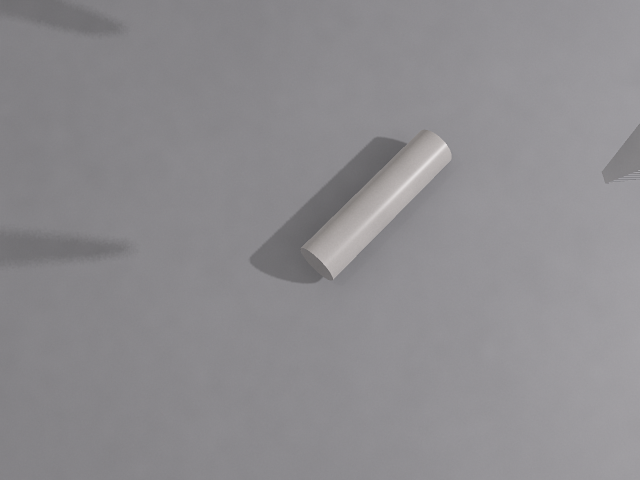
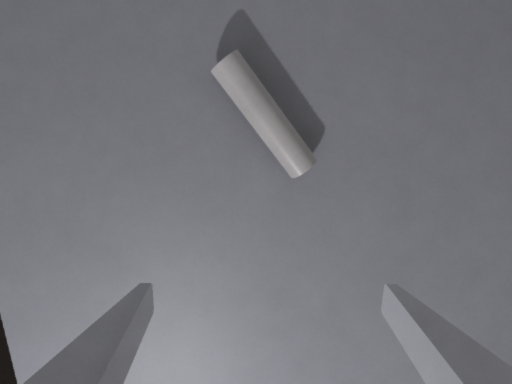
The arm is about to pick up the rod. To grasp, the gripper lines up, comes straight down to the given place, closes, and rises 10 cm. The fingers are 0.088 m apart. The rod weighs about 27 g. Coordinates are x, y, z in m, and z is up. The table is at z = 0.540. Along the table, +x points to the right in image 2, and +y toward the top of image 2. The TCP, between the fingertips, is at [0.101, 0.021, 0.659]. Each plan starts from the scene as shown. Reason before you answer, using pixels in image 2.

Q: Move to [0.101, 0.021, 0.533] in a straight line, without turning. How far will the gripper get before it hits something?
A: Path of the gripper's tip: [269, 296] to [257, 200]
Height above the table: 0.119 m to -0.007 m
After 0.121 m, a finger hits the table at [322, 197].
Answer: About 0.121 m

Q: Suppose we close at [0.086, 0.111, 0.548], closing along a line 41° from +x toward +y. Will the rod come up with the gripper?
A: Open fingertips: [183, 118] and [288, 22]
Their height above the table: 0.008 m
Way in: clear.
The fingers overlap it by 0.013 m from their tips.
Width at the pads: 0.021 m
Once gripped, the pads press on it head-on.
Weight: about 27 g
Center of mass: [265, 117], 0.034 m horizontally from the middle of where it's gripped
The pads can hold that.
Answer: Yes.

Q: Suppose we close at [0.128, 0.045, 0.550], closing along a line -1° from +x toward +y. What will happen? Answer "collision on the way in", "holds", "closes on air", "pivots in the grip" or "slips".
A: Open fingertips: [233, 173] and [362, 175]
Their height above the table: 0.010 m
Way in: clear.
The fingers overlap it by 0.011 m from their tips.
They meet a corner or a slope.
That's too steep for friction to hold.
Answer: slips
